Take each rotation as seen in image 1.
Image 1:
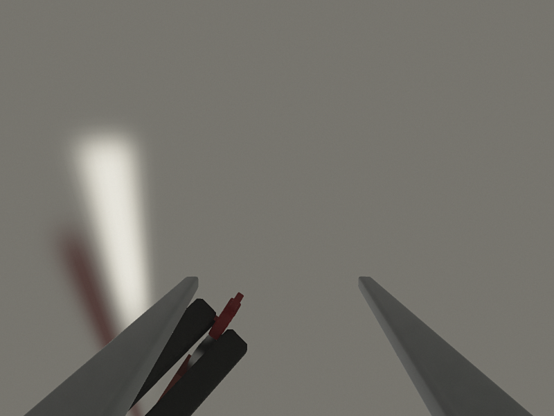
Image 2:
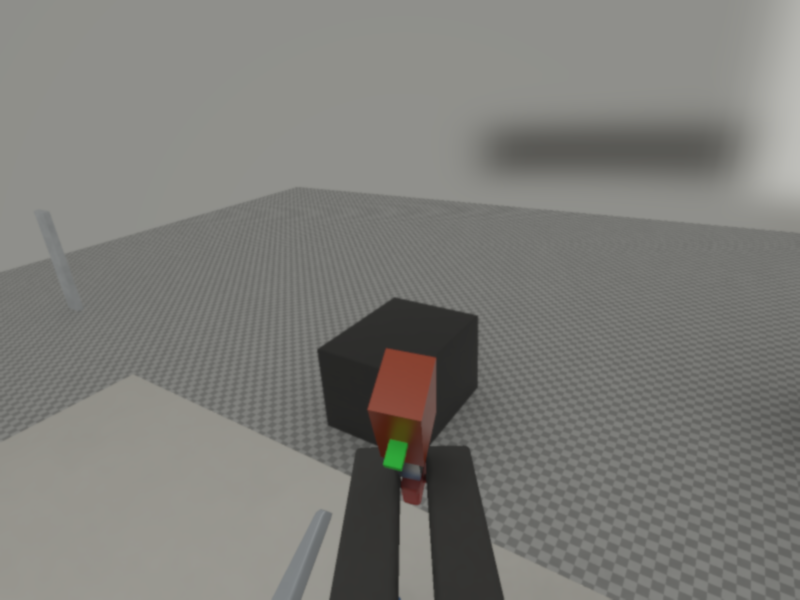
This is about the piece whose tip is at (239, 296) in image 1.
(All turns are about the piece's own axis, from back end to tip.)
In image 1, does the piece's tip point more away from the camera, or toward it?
Toward

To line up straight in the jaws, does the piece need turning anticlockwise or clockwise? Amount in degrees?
14° clockwise
